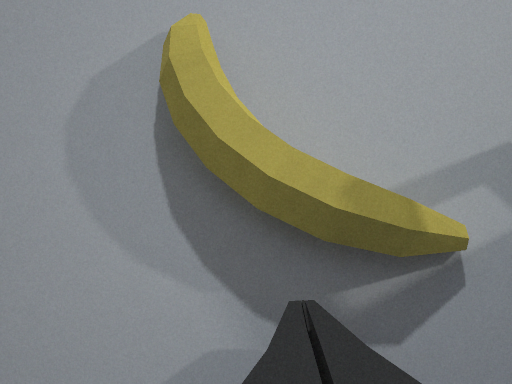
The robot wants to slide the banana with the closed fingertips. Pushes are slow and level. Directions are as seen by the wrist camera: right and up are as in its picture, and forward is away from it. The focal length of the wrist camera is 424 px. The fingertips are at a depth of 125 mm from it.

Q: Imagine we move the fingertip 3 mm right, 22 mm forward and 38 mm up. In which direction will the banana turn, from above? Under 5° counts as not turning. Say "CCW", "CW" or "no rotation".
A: CCW

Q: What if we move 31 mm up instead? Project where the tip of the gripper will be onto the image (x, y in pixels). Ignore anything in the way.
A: [302, 205]

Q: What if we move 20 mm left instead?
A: [235, 310]
